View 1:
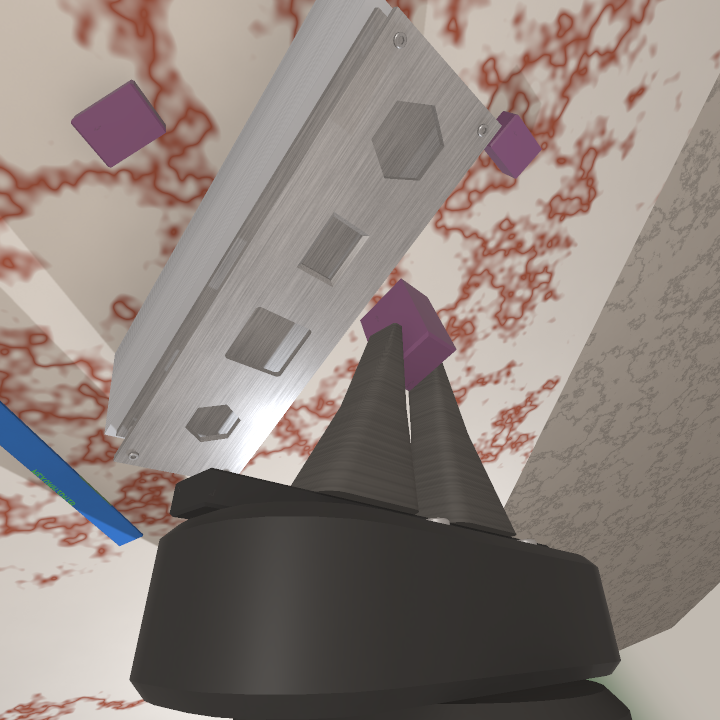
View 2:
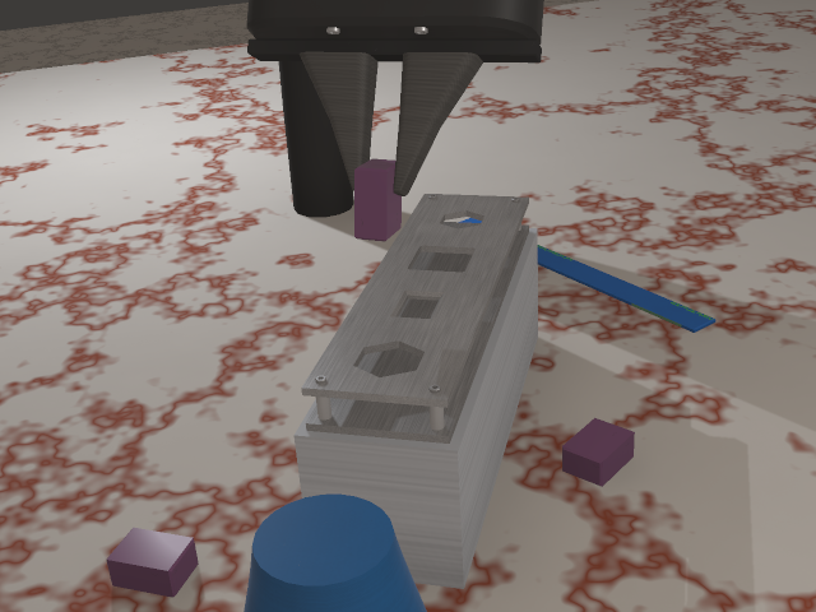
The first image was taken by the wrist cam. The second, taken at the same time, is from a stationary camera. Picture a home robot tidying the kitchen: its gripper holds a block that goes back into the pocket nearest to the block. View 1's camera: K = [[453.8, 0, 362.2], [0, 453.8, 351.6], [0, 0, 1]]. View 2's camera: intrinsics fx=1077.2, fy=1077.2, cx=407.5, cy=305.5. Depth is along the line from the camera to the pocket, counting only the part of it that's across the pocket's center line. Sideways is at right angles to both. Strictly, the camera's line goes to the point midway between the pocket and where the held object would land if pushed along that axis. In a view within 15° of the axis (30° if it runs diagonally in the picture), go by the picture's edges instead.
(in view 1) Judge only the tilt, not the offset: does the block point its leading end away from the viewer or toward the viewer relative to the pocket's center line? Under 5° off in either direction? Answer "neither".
neither
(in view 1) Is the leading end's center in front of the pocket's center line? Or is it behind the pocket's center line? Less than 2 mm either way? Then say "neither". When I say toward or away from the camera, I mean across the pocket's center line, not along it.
Behind
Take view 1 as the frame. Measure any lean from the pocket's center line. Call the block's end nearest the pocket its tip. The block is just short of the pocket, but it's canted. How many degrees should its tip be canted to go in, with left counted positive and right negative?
+9°
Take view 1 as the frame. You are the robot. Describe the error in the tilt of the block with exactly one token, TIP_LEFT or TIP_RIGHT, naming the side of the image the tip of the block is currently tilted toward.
TIP_RIGHT
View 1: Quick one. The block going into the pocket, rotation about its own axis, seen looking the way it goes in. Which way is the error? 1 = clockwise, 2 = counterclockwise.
1
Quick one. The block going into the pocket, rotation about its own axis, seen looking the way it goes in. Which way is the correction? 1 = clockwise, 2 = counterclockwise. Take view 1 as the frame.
2
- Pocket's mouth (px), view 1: (333, 251)
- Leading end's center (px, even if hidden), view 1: (393, 307)
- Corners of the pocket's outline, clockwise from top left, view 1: (335, 217), (364, 237), (332, 282), (302, 265)
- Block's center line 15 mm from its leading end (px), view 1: (406, 336)
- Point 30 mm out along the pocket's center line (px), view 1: (361, 289)
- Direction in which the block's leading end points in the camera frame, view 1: [-0.22, -0.66, 0.72]
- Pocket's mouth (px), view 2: (417, 304)
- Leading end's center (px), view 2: (378, 234)
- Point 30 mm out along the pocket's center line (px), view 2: (413, 235)
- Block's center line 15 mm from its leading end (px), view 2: (378, 196)
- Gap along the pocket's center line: 29.5 mm
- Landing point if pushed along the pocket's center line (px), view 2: (383, 302)
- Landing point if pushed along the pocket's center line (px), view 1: (362, 269)
